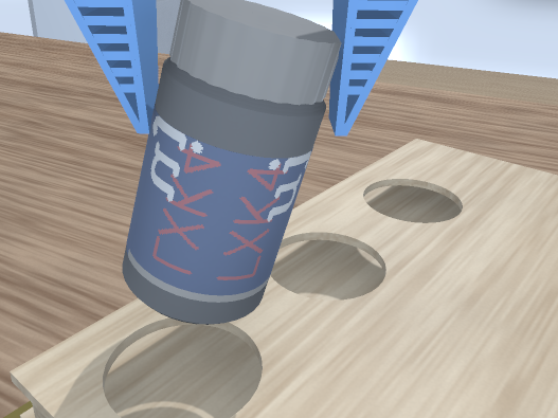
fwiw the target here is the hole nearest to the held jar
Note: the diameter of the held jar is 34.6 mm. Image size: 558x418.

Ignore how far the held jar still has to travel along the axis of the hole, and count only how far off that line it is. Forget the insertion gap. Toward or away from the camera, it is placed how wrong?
Too far away from the camera

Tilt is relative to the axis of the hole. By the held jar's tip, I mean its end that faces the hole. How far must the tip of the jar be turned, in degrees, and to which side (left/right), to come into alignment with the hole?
15 degrees, right

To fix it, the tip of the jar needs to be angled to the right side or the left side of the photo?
It needs to be angled to the right side.

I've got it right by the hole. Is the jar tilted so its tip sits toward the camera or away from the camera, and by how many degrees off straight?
Tip away from the camera, 2°

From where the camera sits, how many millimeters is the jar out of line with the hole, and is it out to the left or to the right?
3.3 mm, to the right

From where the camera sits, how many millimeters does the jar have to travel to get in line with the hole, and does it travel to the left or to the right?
3.3 mm, to the left

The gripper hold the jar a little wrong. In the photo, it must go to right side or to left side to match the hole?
Left side
